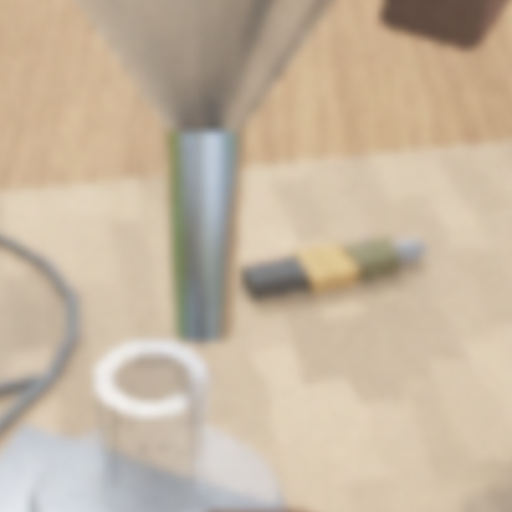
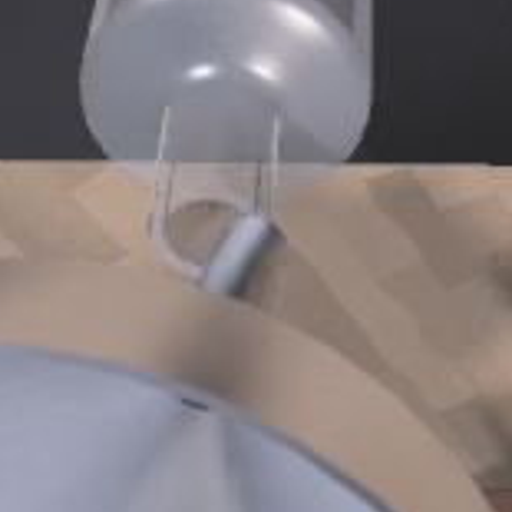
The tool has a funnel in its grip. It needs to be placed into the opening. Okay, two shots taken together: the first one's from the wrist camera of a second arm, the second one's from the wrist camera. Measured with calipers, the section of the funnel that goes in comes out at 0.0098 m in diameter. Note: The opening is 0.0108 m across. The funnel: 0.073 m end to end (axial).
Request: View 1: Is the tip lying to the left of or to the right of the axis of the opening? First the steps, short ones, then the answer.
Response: Tip at (202, 333), opening at (150, 376)
Gap along the axis ≈ 6.1 mm
Pushed straight in, it lands at (202, 370)
Its miss has a component of 51.2 px to the right
Scale that way ≈ 7.69 px/mm
Offset = 51.2 / 7.69 = 6.7 mm
Answer: right
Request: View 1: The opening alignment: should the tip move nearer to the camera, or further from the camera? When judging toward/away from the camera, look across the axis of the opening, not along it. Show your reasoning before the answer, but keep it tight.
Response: View 1: tip at (202, 333), opening at (150, 376)
View 2: tip at (254, 249), opening at (209, 234)
Let g be the gap along the axis, d the offset away from view 1's camera, and s the offset to the right in view 1
s ≈ 6.7 mm
In view 1 it looks 5.3 mm out along the axis: 0.76 g + 0.65 d - 0.02 s = 5.3
In view 2 it looks 1.1 mm out along the axis: 0.69 g - 0.61 d - 0.37 s = 1.1
Solving: g = 6.2 mm, d = 1.1 mm
Answer: nearer
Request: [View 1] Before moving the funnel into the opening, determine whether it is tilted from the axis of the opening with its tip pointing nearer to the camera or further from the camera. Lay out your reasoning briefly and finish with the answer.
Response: If it were straight, the funnel would be seen about 51° from end-on
It's seen about 70° from end-on
Its rear end leans 70 - 51 = 19° further from the camera, so its tip points nearer to the camera
Answer: nearer
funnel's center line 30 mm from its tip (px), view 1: (205, 92)
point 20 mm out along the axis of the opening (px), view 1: (147, 249)
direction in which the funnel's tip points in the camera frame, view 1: [0.04, 0.92, 0.39]
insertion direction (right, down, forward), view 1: [0.08, 0.74, 0.67]
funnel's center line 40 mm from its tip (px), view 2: (170, 458)
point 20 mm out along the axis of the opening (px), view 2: (194, 366)
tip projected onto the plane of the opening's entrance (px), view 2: (257, 211)
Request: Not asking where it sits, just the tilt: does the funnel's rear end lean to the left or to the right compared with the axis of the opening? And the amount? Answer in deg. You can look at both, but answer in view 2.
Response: left, 9 deg
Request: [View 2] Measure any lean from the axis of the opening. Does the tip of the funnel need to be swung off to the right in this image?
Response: No.
